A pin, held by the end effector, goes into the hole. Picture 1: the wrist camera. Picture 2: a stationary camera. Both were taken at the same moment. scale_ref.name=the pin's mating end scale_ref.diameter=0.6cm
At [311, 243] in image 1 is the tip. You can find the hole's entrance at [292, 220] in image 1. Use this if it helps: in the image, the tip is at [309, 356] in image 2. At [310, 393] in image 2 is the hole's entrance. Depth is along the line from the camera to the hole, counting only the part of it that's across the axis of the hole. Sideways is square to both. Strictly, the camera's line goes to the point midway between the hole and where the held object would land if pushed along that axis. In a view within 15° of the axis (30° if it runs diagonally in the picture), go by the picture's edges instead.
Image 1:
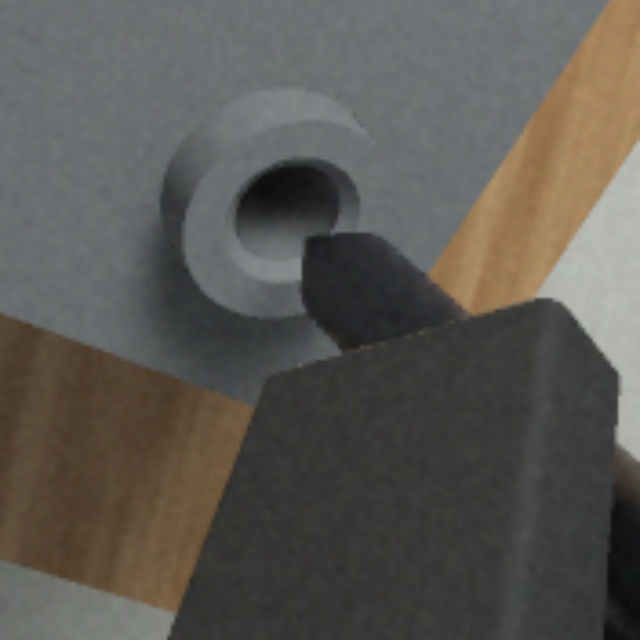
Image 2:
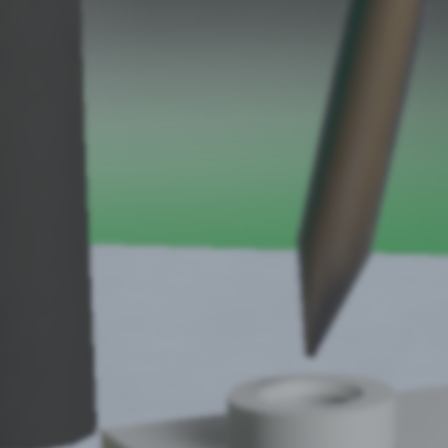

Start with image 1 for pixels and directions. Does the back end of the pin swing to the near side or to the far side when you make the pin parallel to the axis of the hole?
Far side
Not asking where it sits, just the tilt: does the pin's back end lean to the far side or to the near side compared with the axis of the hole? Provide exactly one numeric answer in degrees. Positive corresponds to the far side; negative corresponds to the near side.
-13
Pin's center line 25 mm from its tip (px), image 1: [441, 367]
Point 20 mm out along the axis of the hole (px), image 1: [412, 389]
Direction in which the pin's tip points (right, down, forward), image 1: [-0.47, -0.17, 0.87]
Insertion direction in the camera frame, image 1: [-0.51, -0.39, 0.77]
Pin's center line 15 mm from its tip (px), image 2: [350, 171]
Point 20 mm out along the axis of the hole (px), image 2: [305, 137]
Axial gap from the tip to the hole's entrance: 3 mm
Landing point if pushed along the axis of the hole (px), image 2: [310, 393]
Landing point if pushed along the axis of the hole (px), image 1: [294, 219]
